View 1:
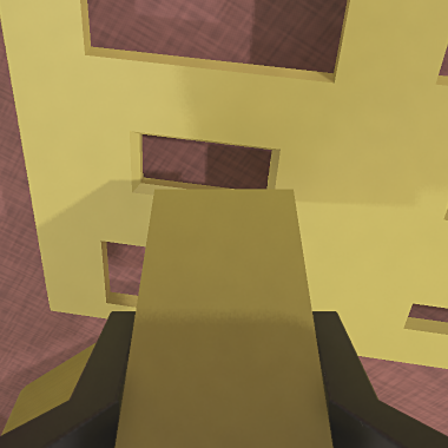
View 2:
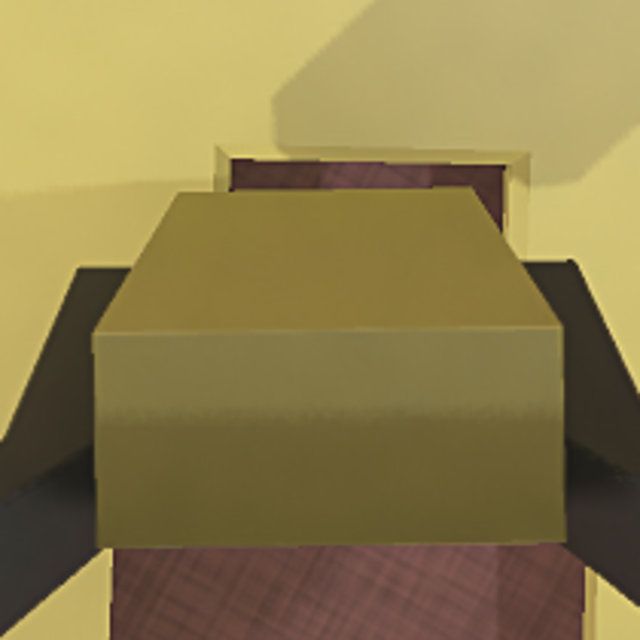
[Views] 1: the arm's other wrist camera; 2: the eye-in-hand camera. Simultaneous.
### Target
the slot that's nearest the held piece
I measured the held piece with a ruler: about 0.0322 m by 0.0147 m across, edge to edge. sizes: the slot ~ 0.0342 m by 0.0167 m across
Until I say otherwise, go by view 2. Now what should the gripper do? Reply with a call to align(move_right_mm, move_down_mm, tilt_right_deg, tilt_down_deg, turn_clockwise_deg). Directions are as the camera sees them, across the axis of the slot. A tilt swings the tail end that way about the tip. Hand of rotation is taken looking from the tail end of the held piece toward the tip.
align(7.2, 0.4, 7, 0, 3)
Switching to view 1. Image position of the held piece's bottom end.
(224, 211)
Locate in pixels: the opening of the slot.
(202, 172)
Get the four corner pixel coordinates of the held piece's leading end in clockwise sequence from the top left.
(154, 188), (293, 188), (289, 233), (158, 233)
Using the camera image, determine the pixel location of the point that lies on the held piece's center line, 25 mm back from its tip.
(224, 300)
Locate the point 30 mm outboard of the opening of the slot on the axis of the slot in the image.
(181, 261)
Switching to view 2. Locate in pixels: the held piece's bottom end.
(325, 257)
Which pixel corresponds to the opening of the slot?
(371, 234)
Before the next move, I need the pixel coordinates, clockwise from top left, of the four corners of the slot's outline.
(231, 161), (514, 167), (509, 307), (225, 303)
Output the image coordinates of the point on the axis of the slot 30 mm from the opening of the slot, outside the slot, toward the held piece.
(420, 295)
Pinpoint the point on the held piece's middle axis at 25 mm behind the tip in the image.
(326, 313)
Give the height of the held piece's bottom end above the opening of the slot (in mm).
13.2
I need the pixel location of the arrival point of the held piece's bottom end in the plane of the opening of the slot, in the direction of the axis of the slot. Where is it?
(311, 233)
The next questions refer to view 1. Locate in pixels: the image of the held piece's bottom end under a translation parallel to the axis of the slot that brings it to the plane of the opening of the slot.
(230, 175)
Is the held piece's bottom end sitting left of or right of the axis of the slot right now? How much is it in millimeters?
7.2 mm right
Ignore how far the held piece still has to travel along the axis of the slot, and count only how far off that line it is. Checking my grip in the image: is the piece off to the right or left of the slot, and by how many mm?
Right, 7.2 mm
